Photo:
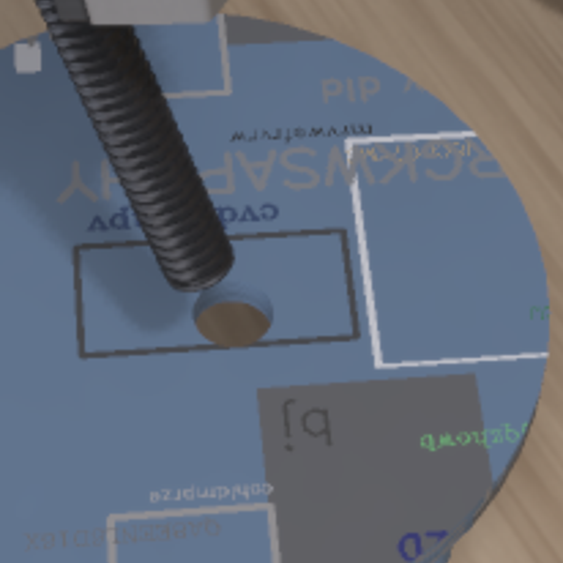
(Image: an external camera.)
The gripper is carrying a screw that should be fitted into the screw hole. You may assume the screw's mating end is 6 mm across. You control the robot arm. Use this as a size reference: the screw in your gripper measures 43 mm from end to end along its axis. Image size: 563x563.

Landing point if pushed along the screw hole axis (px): (198, 397)
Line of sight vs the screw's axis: 49°

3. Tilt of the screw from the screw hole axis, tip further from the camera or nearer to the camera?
Nearer

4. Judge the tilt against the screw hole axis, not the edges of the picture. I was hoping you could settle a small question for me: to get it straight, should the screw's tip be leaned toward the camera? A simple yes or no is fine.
No
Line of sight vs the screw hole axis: 34°
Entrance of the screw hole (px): (233, 313)
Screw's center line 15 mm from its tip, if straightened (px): (203, 152)
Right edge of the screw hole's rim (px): (273, 314)
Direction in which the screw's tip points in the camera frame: [0.27, 0.76, 0.59]
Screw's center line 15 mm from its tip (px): (138, 132)
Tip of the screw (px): (201, 267)
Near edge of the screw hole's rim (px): (232, 347)

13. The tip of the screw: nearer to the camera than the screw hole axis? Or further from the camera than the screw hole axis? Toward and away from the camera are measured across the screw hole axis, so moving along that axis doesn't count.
Nearer

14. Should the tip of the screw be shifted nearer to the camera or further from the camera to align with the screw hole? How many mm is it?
Further, 9 mm
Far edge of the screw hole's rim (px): (233, 280)
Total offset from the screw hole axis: 9 mm
